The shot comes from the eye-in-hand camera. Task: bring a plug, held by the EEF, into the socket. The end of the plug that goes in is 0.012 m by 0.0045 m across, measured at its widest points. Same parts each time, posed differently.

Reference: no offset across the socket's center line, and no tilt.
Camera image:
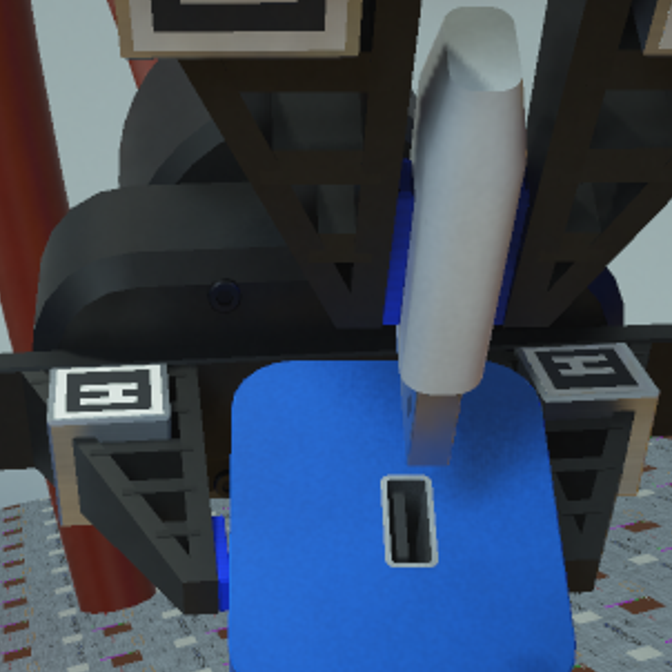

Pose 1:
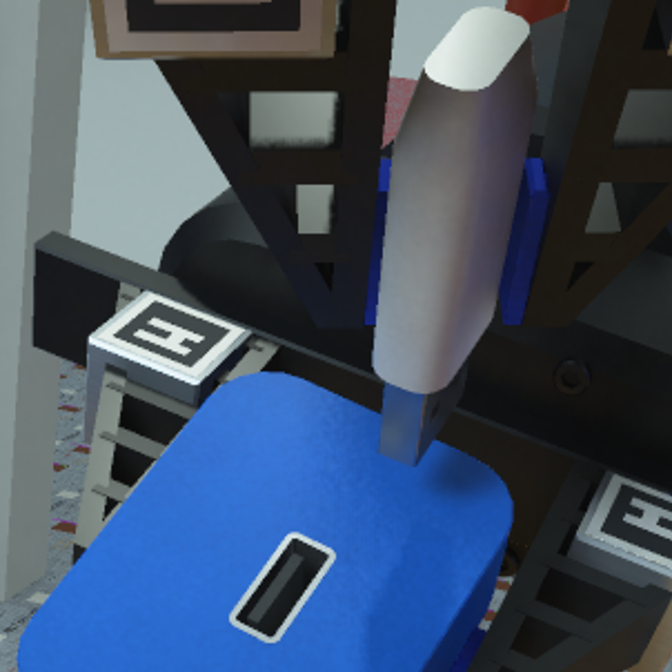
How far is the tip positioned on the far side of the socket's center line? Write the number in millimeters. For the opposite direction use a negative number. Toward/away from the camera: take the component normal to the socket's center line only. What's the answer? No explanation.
+16

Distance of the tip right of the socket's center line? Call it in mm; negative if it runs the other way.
+13

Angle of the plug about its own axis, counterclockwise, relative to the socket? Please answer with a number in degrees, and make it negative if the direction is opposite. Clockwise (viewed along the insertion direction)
+2

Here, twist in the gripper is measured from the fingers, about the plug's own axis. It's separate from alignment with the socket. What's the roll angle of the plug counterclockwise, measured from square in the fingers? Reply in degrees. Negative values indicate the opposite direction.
-30

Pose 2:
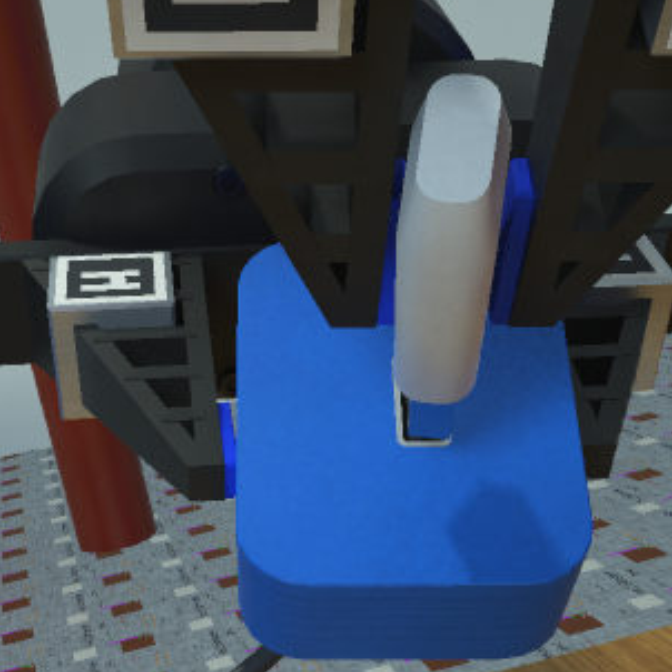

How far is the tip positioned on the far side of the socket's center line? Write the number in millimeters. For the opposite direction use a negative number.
-4

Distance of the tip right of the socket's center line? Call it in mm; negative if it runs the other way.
+1

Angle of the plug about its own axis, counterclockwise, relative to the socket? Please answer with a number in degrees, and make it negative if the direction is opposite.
-10

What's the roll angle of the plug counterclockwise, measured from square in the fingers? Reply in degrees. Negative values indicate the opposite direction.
-9

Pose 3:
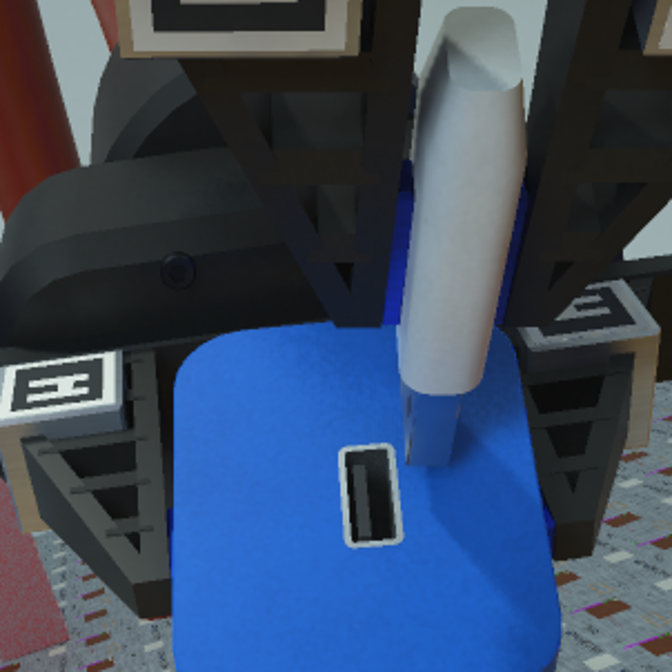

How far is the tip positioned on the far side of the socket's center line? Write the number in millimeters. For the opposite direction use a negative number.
+7

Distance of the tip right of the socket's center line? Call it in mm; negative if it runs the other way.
+6

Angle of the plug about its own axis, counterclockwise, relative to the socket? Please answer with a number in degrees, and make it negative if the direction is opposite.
-2

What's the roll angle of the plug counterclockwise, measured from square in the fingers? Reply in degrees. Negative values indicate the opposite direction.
0
